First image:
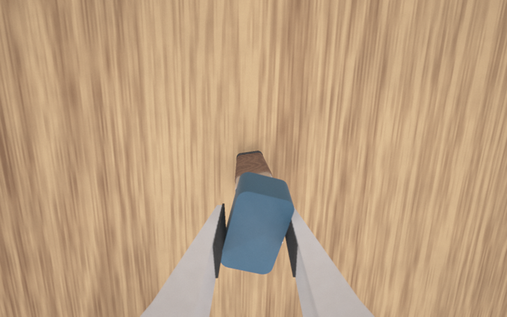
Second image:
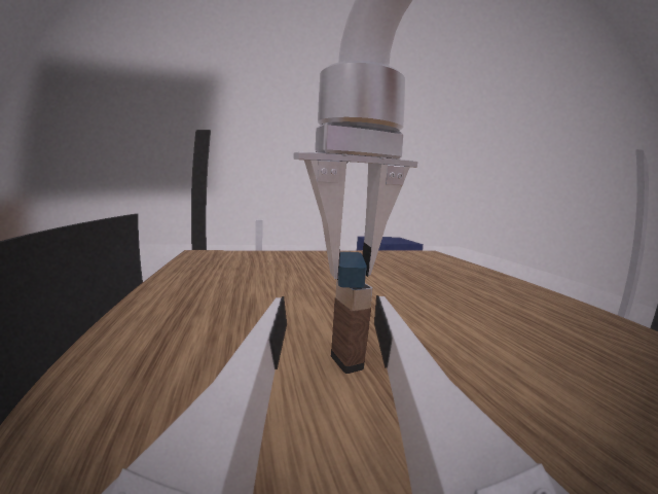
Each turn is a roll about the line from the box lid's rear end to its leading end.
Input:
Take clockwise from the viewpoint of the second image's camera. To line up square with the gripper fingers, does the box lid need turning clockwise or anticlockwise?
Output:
anticlockwise
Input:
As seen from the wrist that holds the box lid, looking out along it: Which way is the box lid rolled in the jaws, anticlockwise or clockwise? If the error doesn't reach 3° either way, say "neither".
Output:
clockwise
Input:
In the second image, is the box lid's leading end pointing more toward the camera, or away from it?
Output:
away
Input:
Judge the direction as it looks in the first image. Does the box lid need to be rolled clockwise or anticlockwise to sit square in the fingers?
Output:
anticlockwise
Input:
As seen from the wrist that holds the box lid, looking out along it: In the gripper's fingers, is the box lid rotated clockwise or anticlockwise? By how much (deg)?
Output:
clockwise, 16°
